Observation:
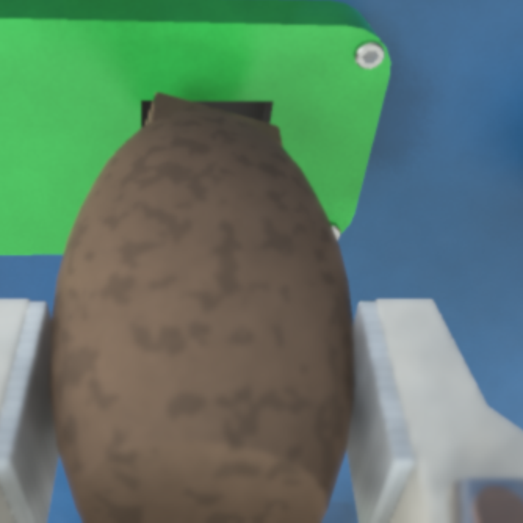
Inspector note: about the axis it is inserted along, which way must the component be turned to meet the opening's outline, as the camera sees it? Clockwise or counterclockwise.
counterclockwise
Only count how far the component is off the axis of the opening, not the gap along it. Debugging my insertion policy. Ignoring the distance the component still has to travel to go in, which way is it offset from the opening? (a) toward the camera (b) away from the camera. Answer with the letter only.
a
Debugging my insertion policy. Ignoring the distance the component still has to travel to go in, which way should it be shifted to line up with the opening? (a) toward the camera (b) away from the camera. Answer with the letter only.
b
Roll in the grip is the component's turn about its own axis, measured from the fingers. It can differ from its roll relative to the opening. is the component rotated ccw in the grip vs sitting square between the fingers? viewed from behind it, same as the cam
no
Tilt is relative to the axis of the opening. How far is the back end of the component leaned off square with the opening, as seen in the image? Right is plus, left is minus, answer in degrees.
-6°
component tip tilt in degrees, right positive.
6
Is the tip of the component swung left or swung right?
It's swung right.
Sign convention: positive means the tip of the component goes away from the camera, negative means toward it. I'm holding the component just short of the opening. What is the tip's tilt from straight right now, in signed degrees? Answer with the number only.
2
